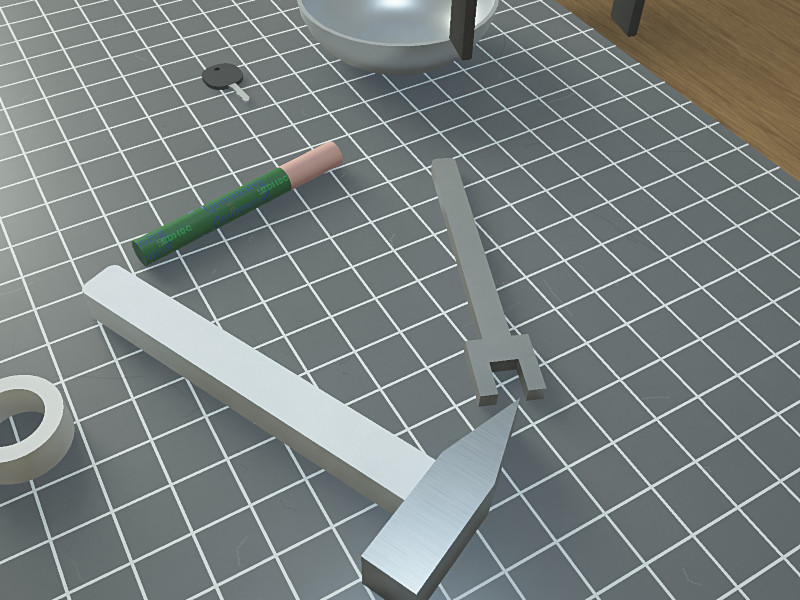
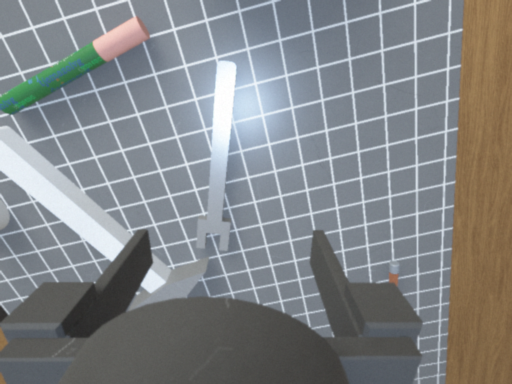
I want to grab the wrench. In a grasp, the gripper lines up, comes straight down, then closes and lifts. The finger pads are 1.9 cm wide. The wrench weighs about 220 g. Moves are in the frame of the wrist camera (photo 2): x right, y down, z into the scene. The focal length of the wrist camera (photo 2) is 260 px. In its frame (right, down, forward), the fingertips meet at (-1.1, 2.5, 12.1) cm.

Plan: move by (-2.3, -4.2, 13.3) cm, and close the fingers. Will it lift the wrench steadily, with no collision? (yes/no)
yes
